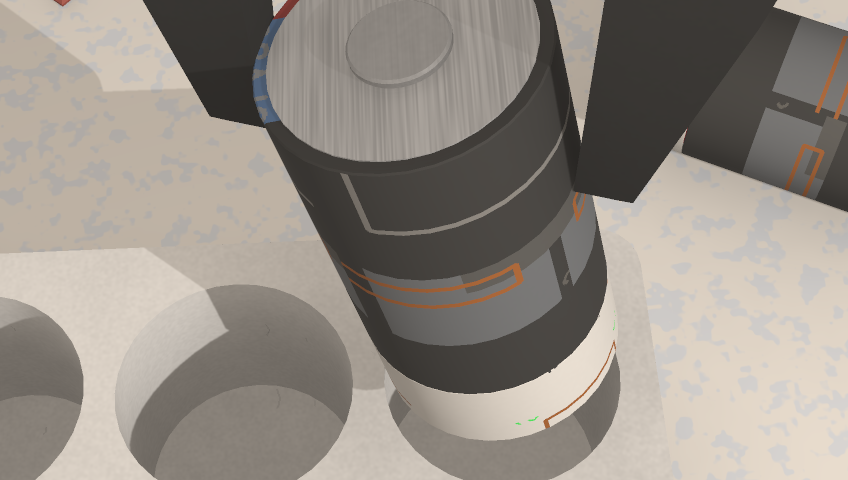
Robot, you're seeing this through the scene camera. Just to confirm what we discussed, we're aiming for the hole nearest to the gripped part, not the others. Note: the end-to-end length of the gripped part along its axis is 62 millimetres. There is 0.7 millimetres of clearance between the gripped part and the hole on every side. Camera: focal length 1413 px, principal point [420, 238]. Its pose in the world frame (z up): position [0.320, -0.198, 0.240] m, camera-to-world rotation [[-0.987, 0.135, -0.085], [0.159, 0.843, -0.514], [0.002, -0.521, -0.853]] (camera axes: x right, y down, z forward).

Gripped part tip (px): [500, 334]
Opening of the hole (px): [502, 375]
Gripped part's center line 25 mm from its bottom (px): [466, 236]
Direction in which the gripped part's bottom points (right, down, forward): [0.22, 0.55, 0.81]
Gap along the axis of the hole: 10.0 mm
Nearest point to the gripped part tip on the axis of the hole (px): [505, 344]
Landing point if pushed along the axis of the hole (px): [497, 366]
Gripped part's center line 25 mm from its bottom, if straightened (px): [510, 242]

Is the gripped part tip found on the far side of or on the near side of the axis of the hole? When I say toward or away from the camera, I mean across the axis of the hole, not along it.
Far side

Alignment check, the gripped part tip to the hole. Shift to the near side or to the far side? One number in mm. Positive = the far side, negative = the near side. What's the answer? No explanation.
-1.4

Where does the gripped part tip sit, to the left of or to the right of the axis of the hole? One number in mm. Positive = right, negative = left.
-0.9

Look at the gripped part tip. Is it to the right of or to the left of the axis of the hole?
Left

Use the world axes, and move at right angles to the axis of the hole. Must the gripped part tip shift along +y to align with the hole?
Yes

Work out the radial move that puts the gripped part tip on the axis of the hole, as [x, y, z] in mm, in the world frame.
[-0.5, 1.6, 0.0]

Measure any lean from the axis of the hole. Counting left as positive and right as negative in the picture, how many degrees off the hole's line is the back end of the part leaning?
13°

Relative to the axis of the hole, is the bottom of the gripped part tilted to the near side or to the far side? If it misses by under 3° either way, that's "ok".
ok

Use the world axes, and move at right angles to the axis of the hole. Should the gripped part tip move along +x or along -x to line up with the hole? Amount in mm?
0.5 mm -x

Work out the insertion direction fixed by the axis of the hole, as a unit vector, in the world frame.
[0.00, 0.00, -1.00]
